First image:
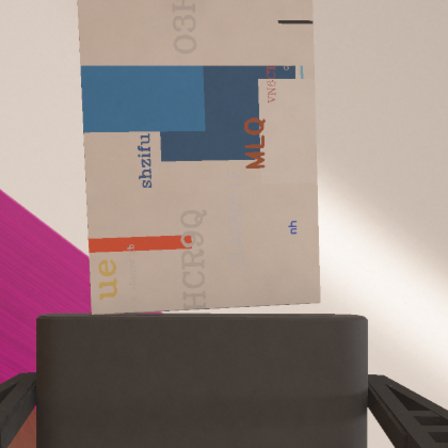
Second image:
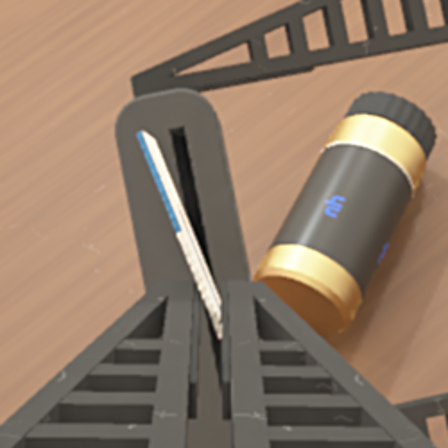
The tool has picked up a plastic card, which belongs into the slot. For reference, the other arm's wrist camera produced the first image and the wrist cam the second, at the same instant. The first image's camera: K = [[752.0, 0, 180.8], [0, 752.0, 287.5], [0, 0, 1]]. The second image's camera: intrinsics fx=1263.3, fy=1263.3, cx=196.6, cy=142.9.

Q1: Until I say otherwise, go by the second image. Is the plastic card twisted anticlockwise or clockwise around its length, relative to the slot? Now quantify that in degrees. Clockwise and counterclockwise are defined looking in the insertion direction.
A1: Anticlockwise, 11°
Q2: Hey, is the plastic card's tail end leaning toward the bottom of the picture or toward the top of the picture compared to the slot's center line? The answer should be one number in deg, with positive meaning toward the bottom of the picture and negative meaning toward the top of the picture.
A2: 2
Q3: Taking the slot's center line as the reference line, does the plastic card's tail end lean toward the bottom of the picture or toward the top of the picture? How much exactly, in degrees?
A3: Down, 2°
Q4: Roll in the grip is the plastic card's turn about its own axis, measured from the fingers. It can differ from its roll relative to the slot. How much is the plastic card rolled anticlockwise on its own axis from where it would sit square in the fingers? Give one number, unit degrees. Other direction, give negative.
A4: 23
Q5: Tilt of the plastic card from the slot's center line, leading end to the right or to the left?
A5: Left
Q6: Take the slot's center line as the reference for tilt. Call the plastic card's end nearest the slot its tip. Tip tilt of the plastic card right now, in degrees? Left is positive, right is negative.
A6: +4°
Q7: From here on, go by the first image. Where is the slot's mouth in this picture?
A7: [209, 315]
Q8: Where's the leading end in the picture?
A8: [208, 309]
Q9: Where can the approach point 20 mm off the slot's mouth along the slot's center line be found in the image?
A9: [209, 229]
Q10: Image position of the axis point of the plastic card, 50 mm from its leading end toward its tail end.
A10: [200, 90]
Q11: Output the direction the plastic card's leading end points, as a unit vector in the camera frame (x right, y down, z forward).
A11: [0.04, 1.00, 0.06]
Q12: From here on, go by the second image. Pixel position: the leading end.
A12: [202, 262]
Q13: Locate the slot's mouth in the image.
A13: [203, 261]
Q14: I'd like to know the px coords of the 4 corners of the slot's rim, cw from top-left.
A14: [169, 129], [184, 126], [237, 395], [222, 398]
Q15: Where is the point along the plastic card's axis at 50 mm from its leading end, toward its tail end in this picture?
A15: [207, 287]
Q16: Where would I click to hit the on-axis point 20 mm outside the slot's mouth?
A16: [198, 267]
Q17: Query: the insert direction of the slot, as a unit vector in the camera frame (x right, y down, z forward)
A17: [0.05, 0.04, 1.00]
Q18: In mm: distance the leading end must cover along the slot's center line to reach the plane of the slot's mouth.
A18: 1 mm
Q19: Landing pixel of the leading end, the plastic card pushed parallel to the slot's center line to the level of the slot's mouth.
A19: [202, 262]
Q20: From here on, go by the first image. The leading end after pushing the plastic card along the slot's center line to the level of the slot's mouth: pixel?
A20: [208, 315]
